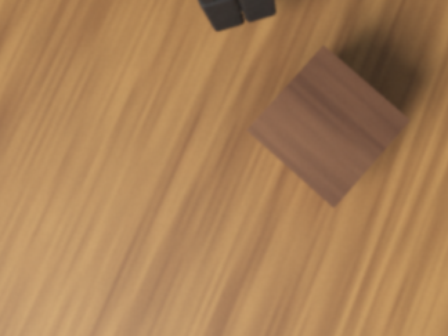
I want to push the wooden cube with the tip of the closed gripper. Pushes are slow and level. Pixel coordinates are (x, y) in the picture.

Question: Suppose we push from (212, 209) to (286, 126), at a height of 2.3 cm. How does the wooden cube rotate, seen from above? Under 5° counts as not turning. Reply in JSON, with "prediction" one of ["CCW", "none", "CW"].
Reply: {"prediction": "CW"}
